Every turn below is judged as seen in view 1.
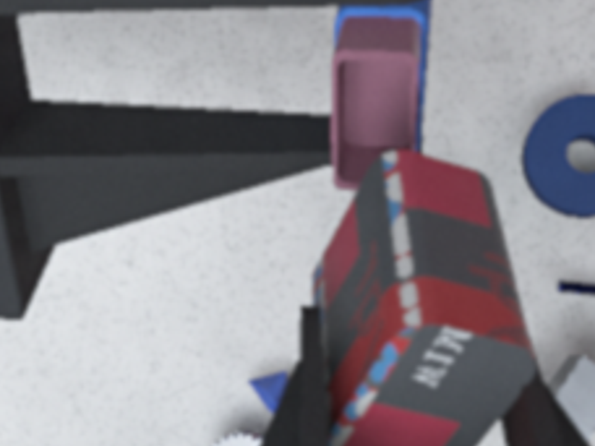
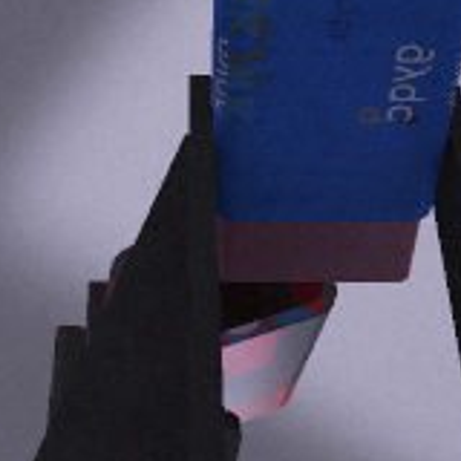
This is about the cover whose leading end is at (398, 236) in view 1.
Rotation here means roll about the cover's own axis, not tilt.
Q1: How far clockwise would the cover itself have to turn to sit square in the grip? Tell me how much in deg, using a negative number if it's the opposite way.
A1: -20
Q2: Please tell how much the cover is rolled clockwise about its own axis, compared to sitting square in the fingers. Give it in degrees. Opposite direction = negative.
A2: 20
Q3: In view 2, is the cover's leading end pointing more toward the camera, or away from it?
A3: Toward
